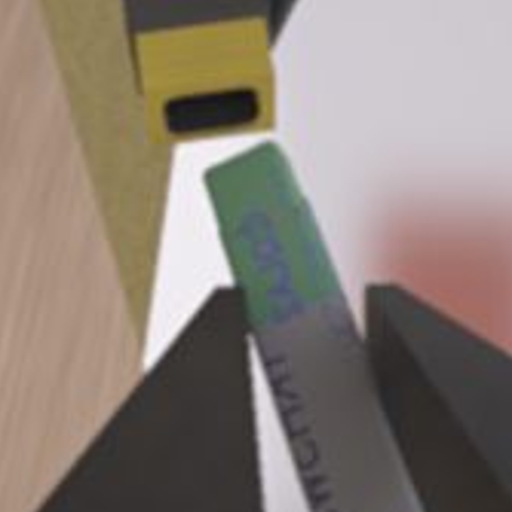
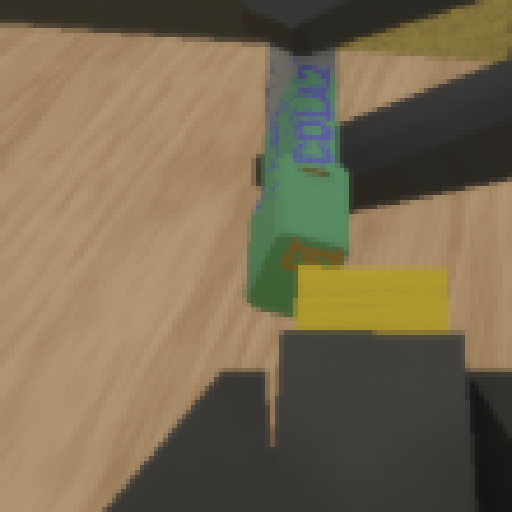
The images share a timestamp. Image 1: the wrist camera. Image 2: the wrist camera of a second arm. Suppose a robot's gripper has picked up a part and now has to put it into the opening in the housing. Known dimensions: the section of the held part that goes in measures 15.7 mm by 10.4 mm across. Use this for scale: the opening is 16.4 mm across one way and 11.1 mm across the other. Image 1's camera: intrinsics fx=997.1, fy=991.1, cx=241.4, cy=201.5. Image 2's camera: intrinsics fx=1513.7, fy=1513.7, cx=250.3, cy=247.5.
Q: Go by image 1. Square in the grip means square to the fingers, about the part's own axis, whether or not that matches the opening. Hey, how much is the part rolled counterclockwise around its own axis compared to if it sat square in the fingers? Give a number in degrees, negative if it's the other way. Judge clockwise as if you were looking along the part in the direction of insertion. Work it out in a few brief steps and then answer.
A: Across its tip, its midline runs from [209, 181] to [280, 148]
Square in the fingers, that would run from [206, 174] to [282, 155]
So it's rolled about 21° counterclockwise
Final answer: 21
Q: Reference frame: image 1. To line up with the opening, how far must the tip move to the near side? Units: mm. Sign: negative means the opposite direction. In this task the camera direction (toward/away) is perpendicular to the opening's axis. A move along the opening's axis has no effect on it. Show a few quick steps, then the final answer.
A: Image 1: tip at [244, 165], opening at [211, 111]
Image 2: tip at [296, 278], opening at [371, 339]
Let g be the gap along the axis, d the offset away from image 1's camera, and s the offset to the right in image 1
s ≈ 4.2 mm
In image 1 it looks 10.9 mm out along the axis: 0.81 g + 0.58 d - 0.01 s = 10.9
In image 2 it looks -9.7 mm across the axis (right is positive): -1.0 d + 0.06 s = -9.7
Solving: g = 6.4 mm, d = 10.0 mm
Final answer: 10.0
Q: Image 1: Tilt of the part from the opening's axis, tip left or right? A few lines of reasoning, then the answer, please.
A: Tip at [244, 165]
50 mm back along its center line: [332, 412]
If it were straight, that would be at [291, 419]
The difference has a component of 41.9 px right
At about 6.11 px/mm, that's 41.9 / 6.11 = 6.9 mm
Its rear end leans asin(6.9 / 50) = 8° that way, so its tip points left
Final answer: Left
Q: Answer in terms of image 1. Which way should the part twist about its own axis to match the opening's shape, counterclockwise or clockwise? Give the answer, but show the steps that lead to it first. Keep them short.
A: Across its tip, its midline runs from [209, 181] to [280, 148]
Matched to the opening, that would run from [206, 175] to [282, 154]
So it's rolled about 20° counterclockwise
Final answer: Clockwise
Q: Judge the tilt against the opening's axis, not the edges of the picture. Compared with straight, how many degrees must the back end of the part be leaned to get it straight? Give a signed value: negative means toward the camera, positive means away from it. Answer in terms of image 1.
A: -2°
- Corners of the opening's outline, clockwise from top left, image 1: [164, 100], [255, 87], [256, 122], [170, 135]
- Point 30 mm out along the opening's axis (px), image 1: [236, 255]
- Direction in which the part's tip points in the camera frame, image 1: [-0.29, -0.83, 0.47]
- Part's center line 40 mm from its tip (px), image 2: [300, 83]
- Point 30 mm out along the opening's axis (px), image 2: [371, 203]
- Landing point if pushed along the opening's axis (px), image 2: [294, 309]
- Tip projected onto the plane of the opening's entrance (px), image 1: [239, 137]
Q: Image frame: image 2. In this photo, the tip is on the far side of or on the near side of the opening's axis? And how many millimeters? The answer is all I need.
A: Near side, 4.5 mm
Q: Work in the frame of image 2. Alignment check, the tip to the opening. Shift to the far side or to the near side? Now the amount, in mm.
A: Far side, 4.5 mm
